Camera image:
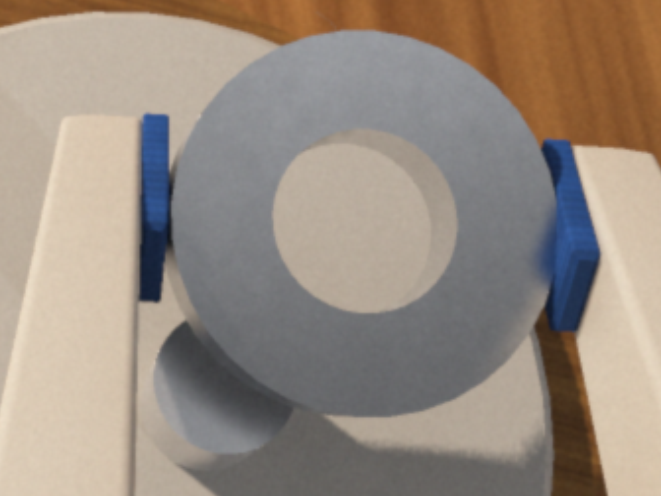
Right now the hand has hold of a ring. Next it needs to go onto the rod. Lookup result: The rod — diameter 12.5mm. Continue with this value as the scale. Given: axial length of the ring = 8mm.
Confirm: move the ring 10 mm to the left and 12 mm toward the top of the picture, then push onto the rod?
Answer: Not yet. That move goes the wrong way. Swing the ring's upper end 2° to the left and 6° toward the top of the picture, pivoting on its leading end. Move the ring 10 mm to the left and 12 mm toward the bottom of the picture. Then slide it straight on.
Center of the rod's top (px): [225, 380]
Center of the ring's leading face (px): [343, 230]
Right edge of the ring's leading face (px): [526, 229]
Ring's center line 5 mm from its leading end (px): [356, 224]
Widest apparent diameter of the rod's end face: 147 px
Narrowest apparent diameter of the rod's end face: 141 px
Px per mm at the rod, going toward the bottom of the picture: 11.7
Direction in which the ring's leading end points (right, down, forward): [-0.01, 0.17, 0.98]
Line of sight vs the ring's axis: 13°

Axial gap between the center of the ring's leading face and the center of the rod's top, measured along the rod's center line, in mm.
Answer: Can't tell exactly from nearly end-on: roughly 0 to 15 mm. A look from the side would help.
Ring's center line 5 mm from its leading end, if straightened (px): [353, 217]
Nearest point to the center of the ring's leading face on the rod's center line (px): [234, 369]
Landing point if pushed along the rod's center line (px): [329, 247]
